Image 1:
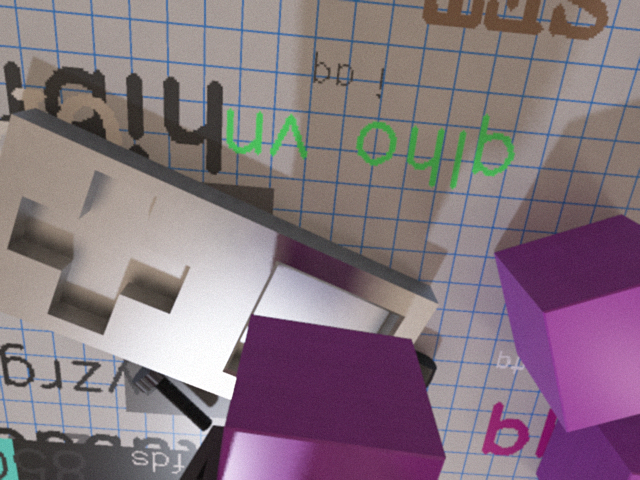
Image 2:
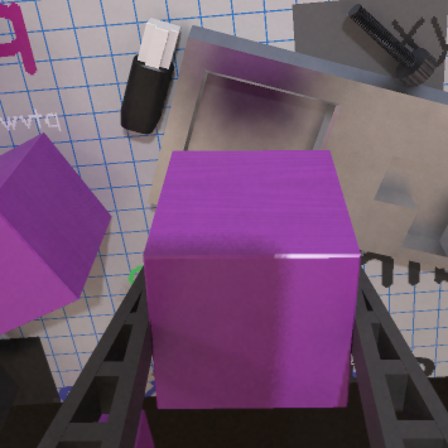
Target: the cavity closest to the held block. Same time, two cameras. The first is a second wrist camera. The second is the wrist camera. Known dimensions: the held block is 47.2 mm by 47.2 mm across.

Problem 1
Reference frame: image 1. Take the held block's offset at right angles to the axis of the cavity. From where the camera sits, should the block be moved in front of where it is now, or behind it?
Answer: behind
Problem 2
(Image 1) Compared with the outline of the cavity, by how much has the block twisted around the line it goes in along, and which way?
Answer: Anticlockwise, 15.6°.
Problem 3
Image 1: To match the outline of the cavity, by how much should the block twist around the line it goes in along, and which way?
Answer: Clockwise, 15.6°.
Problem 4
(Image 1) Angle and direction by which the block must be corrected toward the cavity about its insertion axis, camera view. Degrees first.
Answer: 15.6° clockwise
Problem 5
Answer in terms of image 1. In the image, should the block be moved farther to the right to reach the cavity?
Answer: No
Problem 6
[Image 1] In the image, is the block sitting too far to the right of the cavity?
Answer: Yes
